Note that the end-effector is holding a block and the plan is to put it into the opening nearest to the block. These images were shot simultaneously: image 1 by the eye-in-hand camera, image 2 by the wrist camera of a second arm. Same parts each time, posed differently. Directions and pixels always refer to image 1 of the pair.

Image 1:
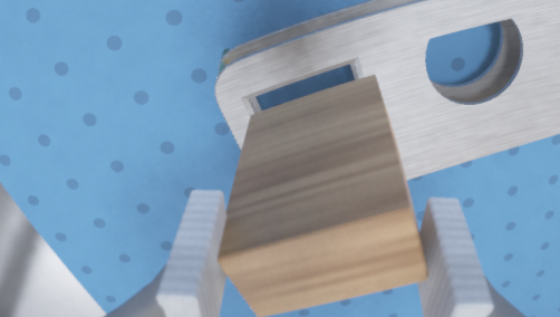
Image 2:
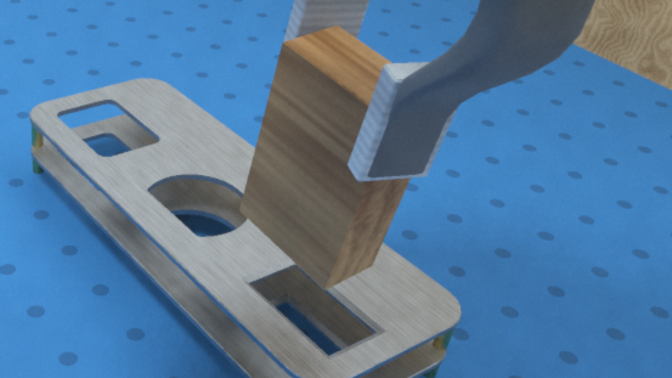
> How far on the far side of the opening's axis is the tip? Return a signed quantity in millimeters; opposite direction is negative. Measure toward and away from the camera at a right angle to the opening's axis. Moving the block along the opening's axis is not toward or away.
-7.3
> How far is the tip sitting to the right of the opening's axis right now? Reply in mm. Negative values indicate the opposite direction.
2.7
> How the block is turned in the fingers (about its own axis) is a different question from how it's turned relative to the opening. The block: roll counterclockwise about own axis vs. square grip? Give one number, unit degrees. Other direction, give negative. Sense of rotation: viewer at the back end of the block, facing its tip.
22
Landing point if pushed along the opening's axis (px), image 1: (312, 86)
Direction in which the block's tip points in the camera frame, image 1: [0.04, -0.69, 0.72]

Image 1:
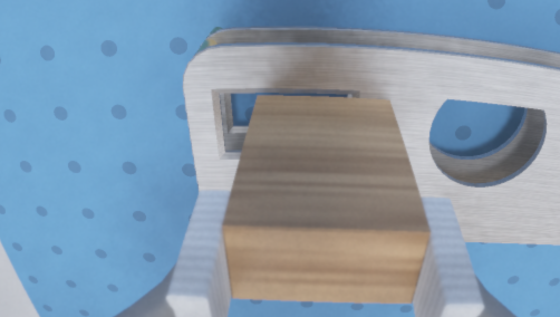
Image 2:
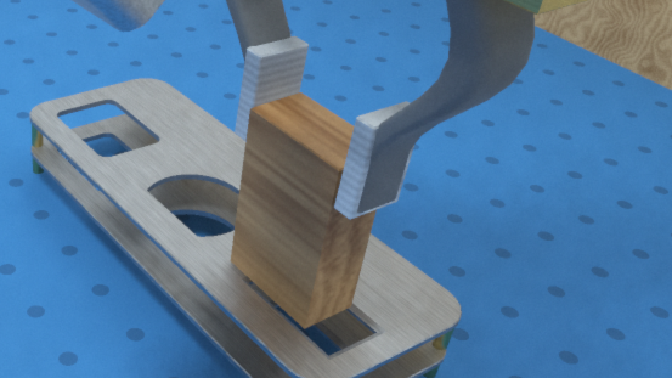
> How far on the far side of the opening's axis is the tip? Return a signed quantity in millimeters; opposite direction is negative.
-0.7
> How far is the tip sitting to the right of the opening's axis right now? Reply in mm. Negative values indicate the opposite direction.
11.2
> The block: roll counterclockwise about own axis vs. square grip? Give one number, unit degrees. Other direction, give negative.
0
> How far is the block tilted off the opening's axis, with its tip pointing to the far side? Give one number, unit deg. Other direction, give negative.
2
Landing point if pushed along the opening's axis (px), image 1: (322, 125)
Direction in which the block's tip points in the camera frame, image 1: [0.04, -0.67, 0.74]

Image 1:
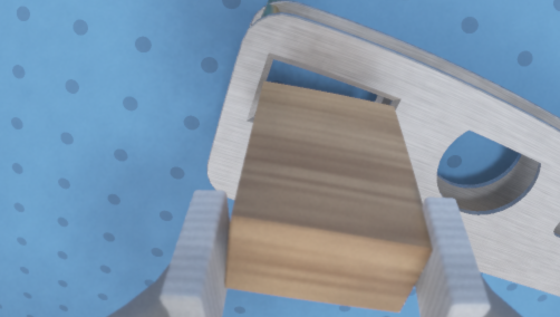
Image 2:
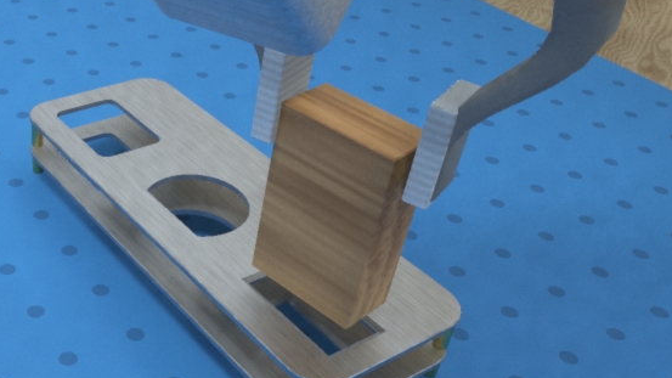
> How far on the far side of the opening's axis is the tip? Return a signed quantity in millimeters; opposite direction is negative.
0.0
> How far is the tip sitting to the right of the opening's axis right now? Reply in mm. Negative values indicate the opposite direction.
-0.1
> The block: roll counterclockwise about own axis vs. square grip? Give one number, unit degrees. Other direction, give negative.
-10
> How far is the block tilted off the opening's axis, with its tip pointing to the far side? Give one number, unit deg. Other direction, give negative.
0
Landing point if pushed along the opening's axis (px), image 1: (322, 108)
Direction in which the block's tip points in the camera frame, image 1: [0.04, -0.69, 0.72]

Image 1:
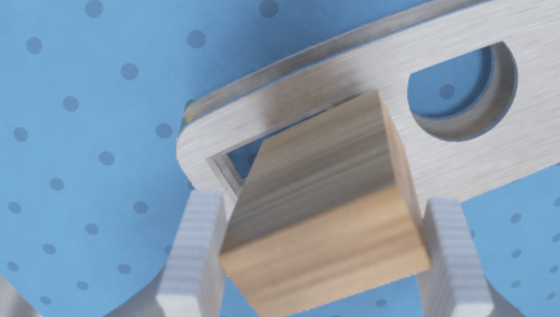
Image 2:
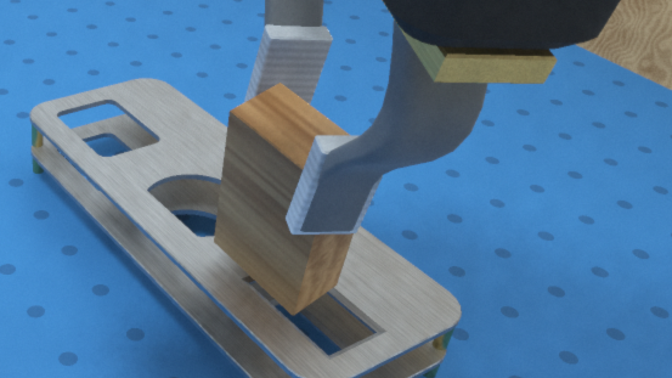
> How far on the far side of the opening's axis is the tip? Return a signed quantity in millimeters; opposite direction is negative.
-5.1
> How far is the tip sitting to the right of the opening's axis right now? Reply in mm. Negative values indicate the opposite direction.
17.1
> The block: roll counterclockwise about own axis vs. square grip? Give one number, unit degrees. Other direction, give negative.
29
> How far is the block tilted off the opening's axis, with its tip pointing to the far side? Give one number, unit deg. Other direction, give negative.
8
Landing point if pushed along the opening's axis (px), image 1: (330, 133)
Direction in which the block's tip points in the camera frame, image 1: [0.11, -0.58, 0.81]

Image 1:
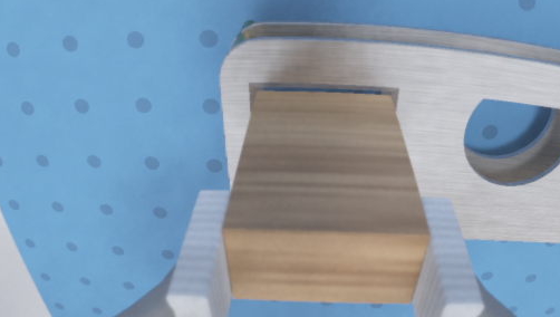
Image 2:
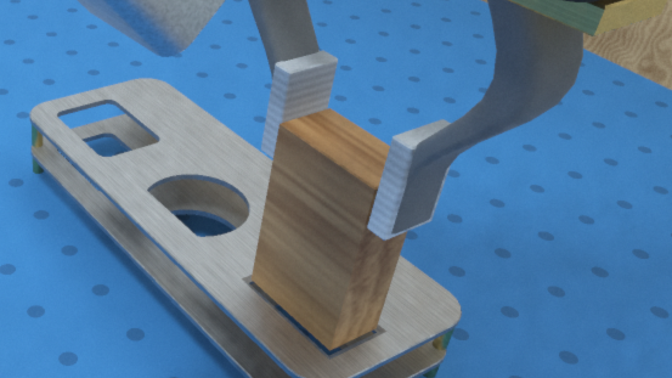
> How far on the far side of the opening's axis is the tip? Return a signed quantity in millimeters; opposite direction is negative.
0.0
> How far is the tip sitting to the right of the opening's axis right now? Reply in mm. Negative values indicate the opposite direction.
0.0
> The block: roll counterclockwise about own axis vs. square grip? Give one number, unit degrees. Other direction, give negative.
0
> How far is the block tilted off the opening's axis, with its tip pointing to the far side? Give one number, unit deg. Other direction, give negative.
0
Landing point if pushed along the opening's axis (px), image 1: (322, 121)
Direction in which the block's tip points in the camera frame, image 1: [0.04, -0.69, 0.72]
